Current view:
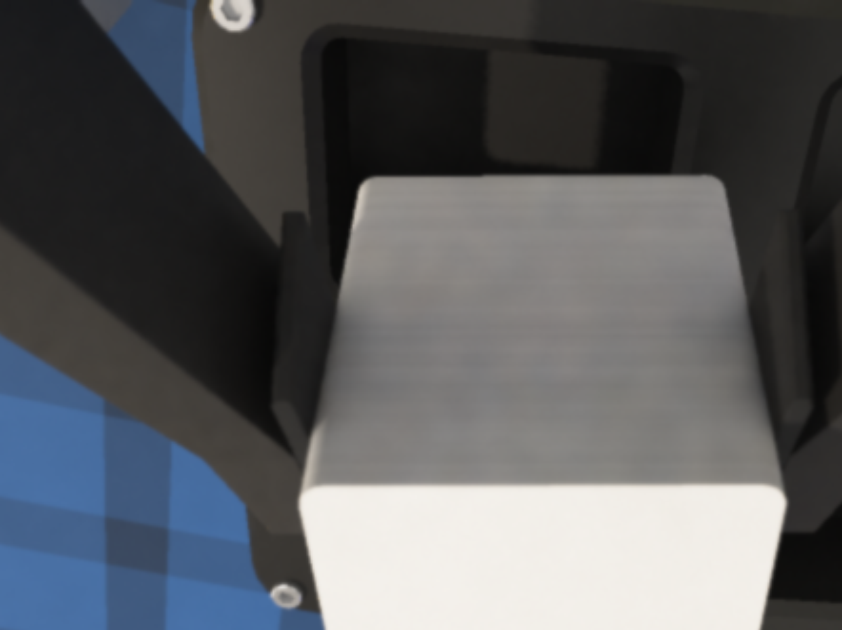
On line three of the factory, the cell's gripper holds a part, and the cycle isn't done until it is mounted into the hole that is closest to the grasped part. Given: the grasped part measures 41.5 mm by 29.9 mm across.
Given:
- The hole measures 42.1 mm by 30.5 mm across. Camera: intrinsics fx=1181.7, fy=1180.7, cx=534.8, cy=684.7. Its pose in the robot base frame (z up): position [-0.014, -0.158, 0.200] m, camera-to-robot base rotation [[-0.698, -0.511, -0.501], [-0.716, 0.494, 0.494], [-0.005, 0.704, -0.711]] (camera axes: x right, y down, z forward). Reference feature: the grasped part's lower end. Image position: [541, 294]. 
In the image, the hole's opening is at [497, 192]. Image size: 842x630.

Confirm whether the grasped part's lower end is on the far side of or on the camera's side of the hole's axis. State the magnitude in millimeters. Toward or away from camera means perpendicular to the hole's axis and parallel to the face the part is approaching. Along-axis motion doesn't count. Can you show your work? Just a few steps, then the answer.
Leading end at [541, 294], hole at [497, 192]
Gap along the axis ≈ 9.0 mm
Pushed straight in, it lands at [542, 261]
Its miss has a component of 67.3 px away from the camera
Scale that way ≈ 7.89 px/mm
Offset = 67.3 / 7.89 = 8.5 mm
So: 8.5 mm to the far side
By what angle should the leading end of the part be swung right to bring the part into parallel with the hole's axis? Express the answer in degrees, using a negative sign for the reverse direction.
0
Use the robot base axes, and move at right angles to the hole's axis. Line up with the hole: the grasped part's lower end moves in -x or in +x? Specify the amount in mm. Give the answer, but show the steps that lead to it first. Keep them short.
Move right ≈ -5.8 mm, along [-0.73, -0.69, 0.00]
Move away from the camera ≈ -8.5 mm, along [-0.69, 0.73, 0.00]
x: -5.8 × -0.73 + -8.5 × -0.69 = 10.1 mm
So: 10.1 mm +x
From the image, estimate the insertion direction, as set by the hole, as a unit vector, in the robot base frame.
[0.00, 0.00, -1.00]
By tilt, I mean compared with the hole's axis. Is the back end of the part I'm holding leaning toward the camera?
No.
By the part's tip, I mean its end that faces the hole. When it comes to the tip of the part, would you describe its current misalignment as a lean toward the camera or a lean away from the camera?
Toward
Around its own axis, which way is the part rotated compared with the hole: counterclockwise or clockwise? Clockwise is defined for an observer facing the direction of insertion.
Counterclockwise
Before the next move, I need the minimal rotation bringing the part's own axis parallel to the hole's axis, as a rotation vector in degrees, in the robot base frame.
[4, 4, 0]
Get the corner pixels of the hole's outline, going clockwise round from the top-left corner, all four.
[317, 40], [689, 73], [650, 320], [329, 296]
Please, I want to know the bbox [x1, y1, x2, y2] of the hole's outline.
[317, 40, 689, 320]
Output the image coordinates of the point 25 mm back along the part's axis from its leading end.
[542, 424]
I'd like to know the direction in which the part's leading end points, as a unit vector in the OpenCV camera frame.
[0.00, -0.77, 0.63]
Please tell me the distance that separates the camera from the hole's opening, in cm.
15.6 cm
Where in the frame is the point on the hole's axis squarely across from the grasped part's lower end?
[495, 223]
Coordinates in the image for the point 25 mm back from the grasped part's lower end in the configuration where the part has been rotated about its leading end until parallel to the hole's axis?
[541, 404]
